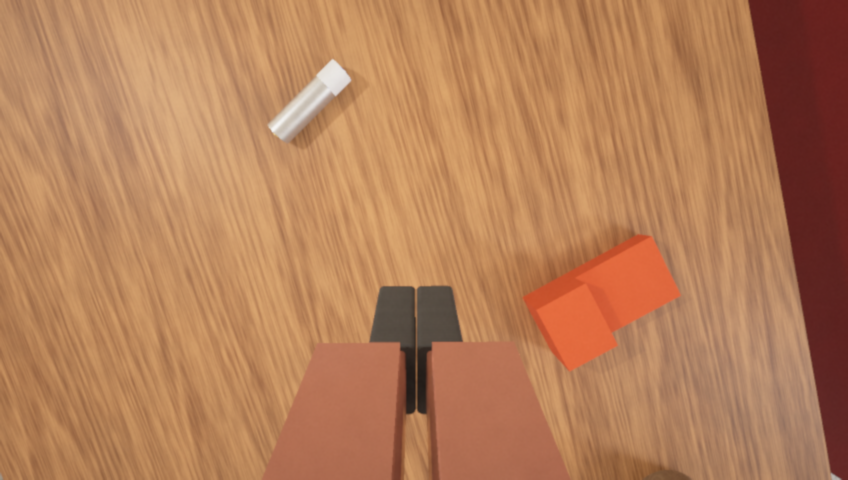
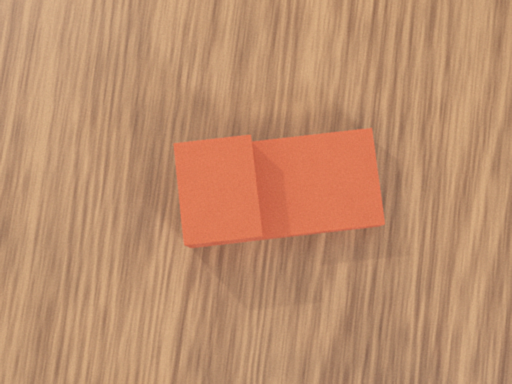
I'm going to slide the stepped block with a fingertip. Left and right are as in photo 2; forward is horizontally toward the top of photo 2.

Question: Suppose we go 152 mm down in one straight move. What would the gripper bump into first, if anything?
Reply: Nothing
